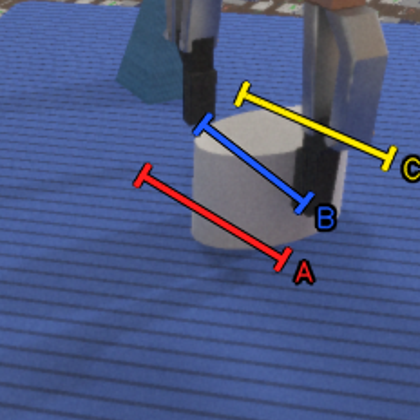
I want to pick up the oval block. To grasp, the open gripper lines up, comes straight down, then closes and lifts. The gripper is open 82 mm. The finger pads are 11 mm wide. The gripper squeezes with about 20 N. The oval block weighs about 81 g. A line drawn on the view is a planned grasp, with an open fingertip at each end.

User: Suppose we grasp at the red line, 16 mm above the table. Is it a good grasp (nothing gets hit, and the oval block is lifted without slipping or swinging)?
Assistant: No.
